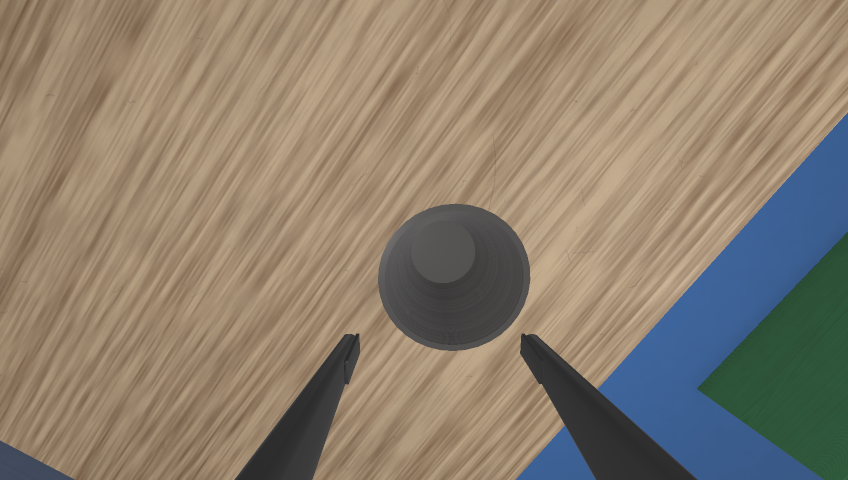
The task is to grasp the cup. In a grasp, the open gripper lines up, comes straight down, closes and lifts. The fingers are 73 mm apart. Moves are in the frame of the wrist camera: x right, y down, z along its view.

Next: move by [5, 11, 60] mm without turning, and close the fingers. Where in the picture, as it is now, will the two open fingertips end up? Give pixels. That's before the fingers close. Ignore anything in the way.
[386, 327] and [497, 327]

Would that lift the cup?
No

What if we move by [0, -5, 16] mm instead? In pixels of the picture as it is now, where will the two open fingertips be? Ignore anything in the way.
[366, 322] and [510, 322]

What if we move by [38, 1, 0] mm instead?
[443, 345] and [603, 345]

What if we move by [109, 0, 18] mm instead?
[579, 330] and [718, 331]

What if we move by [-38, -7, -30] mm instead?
[233, 352] and [441, 352]
